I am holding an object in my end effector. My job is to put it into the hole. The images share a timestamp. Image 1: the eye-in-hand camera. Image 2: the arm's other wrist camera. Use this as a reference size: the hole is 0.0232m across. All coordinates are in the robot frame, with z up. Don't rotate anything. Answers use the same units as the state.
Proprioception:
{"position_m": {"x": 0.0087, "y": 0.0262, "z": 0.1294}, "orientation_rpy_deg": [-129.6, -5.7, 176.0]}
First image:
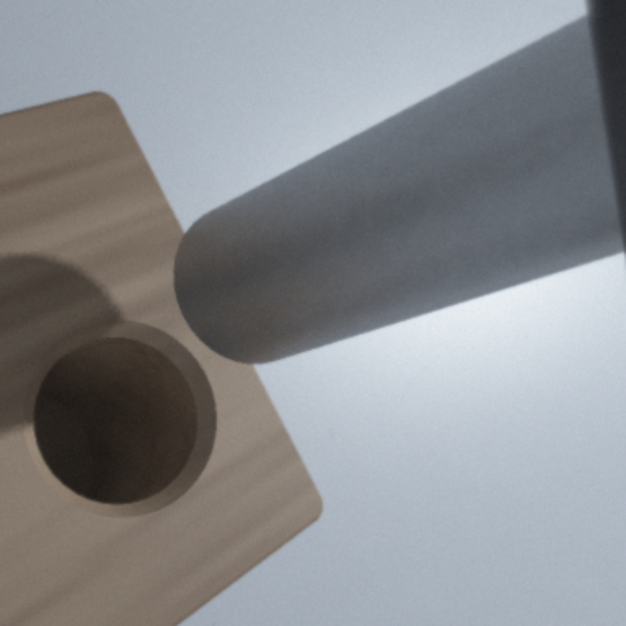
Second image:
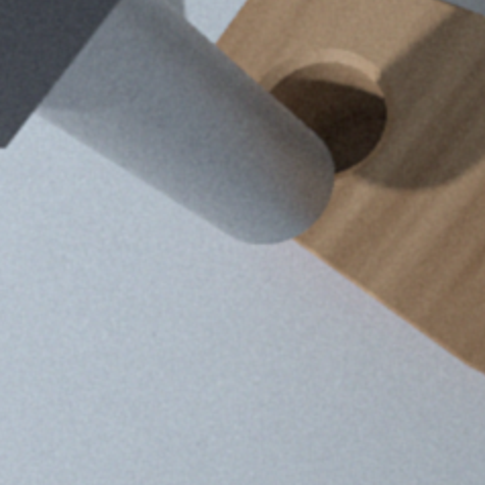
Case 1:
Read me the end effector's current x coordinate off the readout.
0.0087 m
